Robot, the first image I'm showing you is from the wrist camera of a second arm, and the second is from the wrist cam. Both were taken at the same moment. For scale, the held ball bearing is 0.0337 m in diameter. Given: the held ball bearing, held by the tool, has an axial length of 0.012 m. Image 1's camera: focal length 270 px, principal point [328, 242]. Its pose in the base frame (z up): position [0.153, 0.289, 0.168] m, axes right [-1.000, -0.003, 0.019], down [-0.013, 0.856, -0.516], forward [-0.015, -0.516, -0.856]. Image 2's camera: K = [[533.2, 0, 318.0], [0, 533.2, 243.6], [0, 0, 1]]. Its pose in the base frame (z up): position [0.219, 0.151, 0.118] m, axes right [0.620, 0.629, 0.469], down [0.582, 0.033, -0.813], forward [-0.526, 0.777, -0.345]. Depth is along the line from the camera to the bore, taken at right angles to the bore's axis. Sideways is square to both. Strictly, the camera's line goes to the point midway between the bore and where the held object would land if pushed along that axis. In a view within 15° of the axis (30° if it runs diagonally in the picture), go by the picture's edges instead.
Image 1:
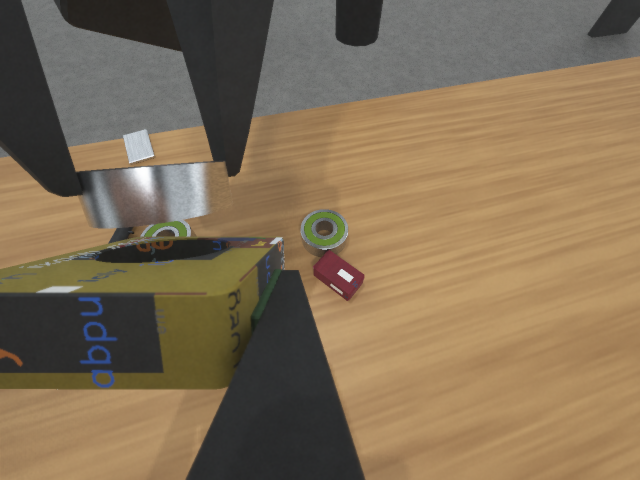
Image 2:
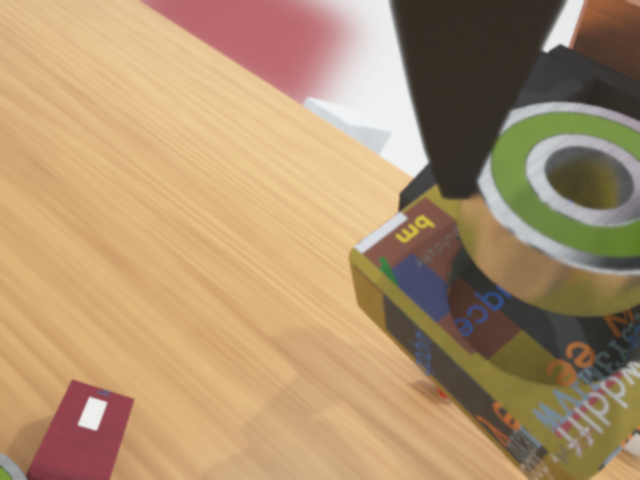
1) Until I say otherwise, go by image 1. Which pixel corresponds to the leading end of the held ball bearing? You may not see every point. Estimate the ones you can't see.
[168, 211]

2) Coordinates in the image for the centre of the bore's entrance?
[168, 247]

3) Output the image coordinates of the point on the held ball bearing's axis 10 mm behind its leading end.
[158, 173]

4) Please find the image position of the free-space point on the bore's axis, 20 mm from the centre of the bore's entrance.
[161, 178]

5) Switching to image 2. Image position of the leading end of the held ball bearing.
[558, 225]

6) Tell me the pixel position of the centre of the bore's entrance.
[545, 291]

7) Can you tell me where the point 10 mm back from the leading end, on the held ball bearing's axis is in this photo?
[583, 185]

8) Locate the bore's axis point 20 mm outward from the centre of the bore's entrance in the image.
[572, 225]

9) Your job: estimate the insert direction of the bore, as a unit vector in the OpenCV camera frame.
[0.15, 0.56, 0.82]

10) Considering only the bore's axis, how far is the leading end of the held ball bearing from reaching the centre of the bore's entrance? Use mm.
11 mm

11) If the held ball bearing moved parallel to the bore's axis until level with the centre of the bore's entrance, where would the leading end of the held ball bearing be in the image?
[545, 261]

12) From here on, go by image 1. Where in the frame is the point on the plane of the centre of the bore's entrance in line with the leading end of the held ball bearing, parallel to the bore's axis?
[172, 251]

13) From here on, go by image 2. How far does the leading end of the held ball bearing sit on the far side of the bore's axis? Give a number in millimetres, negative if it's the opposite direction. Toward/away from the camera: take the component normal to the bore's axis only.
6

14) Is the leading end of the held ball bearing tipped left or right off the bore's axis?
left

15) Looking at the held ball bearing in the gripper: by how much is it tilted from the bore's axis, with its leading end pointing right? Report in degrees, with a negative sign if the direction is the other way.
-6.7

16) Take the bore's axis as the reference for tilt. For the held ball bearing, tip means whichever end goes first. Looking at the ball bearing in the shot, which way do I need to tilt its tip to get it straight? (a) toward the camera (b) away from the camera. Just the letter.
b

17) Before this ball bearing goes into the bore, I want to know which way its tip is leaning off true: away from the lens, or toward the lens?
Toward the lens

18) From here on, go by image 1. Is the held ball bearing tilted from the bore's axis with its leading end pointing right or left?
right

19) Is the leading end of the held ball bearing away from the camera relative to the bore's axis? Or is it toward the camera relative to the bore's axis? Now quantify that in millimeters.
6 mm toward
